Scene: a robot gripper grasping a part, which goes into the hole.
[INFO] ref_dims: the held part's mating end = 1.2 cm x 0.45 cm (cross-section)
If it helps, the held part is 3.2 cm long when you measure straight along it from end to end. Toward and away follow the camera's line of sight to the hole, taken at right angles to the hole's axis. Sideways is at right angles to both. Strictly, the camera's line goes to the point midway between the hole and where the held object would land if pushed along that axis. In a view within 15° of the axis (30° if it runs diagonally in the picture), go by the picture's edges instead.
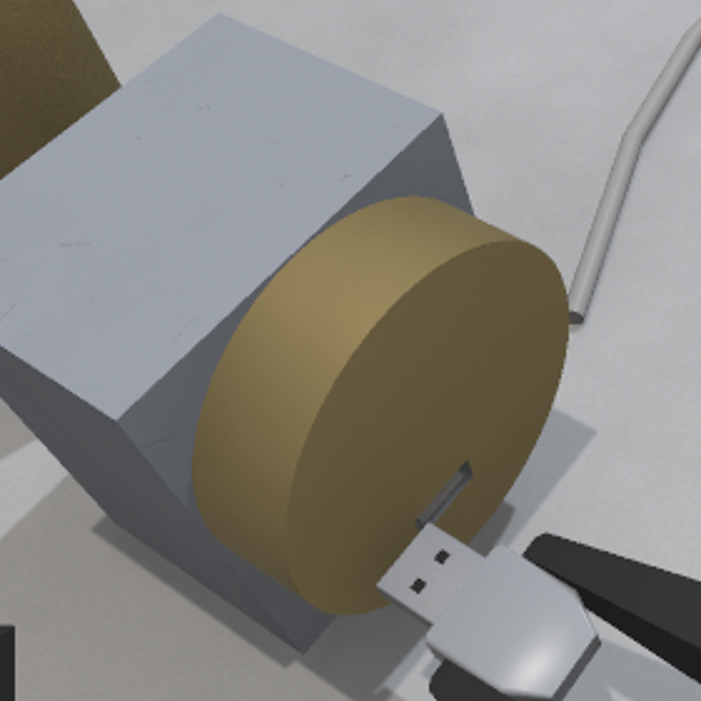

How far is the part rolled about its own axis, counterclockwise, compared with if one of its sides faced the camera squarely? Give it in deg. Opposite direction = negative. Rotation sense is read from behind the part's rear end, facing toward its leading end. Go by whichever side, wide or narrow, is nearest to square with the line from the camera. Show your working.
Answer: Across its leading end, its midline runs from (378, 591) to (431, 526)
Square to the camera, that would run from (381, 594) to (429, 524)
So it's rolled about 11° clockwise
So: -11
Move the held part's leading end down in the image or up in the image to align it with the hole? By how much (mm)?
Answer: Up, 10.5 mm
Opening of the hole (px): (444, 498)
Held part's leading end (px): (405, 558)
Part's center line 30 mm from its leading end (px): (563, 662)
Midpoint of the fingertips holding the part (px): (487, 612)
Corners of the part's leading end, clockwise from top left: (428, 520), (435, 533), (382, 597), (374, 585)
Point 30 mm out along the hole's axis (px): (600, 591)
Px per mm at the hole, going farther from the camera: 3.0
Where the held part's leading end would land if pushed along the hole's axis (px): (396, 552)
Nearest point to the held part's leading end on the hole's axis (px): (453, 503)
